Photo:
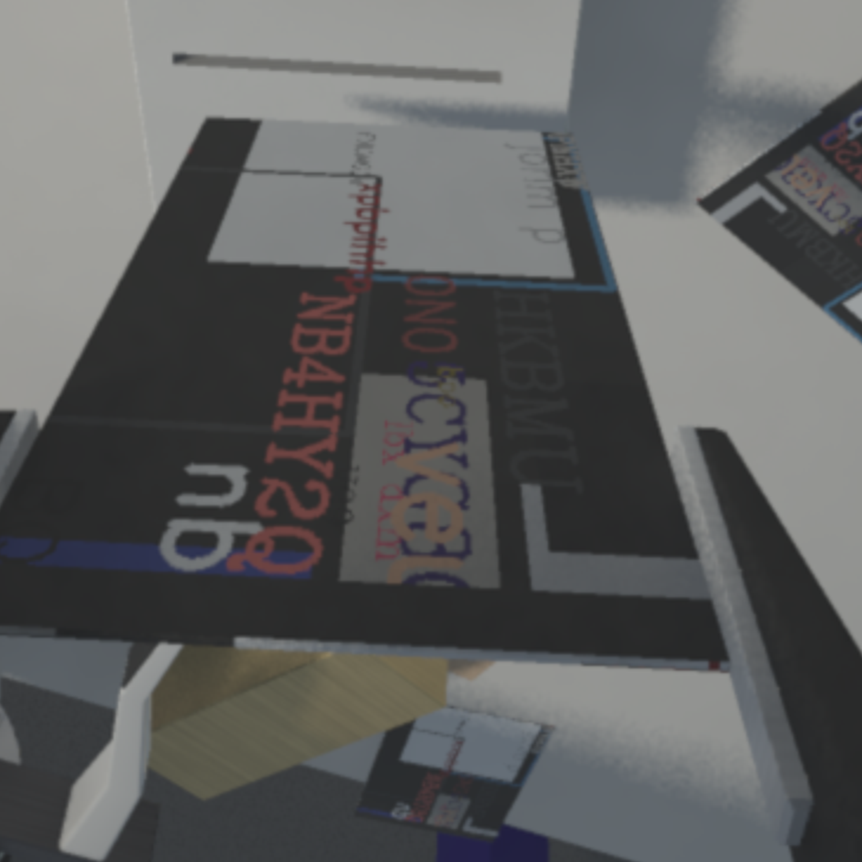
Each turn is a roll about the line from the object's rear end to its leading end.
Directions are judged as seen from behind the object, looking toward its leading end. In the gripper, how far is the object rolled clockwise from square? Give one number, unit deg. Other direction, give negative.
+2
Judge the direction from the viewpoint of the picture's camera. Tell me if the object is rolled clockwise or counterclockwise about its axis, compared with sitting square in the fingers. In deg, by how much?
clockwise, 2 deg
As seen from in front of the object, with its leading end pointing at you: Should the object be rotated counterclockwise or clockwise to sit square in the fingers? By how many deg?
clockwise, 2 deg
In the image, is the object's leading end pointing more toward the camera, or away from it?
away
